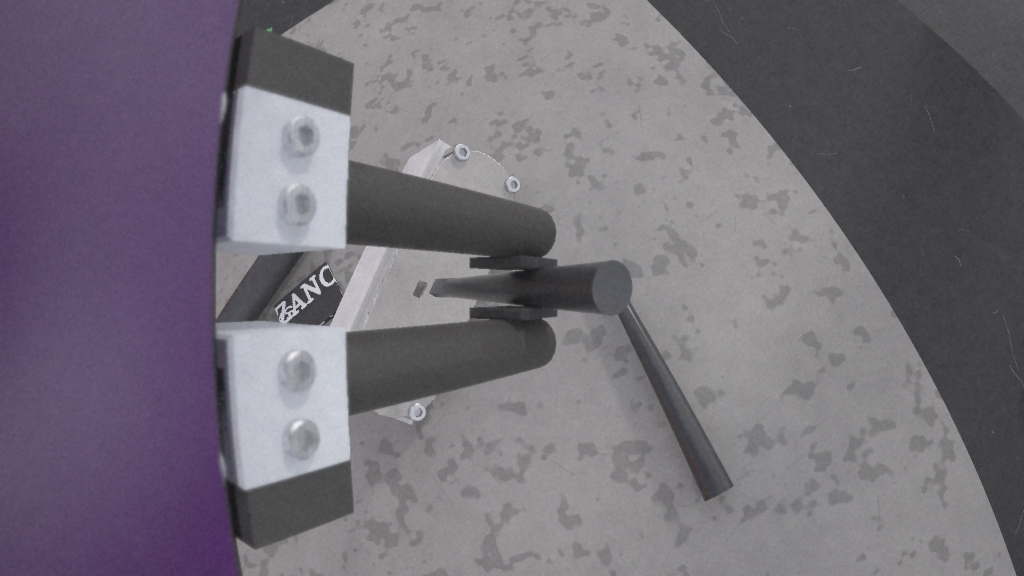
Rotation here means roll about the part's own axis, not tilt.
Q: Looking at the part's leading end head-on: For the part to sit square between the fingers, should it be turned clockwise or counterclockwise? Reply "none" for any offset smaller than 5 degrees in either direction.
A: Clockwise
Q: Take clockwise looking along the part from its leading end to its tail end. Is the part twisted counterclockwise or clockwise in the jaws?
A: Counterclockwise
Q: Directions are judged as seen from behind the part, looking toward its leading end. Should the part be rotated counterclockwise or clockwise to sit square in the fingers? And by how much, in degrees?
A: Counterclockwise, 26 degrees
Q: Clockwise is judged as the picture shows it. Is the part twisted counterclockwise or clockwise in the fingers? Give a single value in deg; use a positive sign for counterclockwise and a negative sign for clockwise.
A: -26
